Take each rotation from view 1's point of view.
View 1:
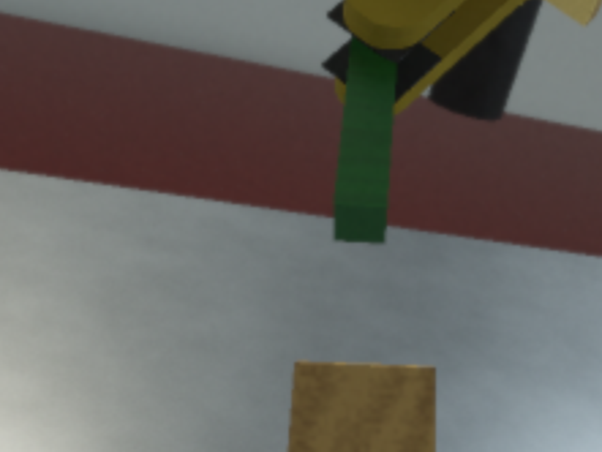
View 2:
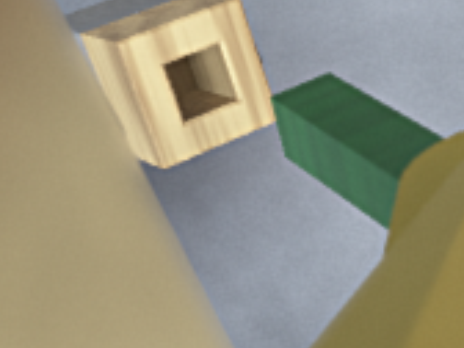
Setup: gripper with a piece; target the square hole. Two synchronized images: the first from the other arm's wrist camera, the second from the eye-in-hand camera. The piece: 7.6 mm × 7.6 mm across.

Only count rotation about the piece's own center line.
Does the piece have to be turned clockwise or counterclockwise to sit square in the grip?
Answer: clockwise
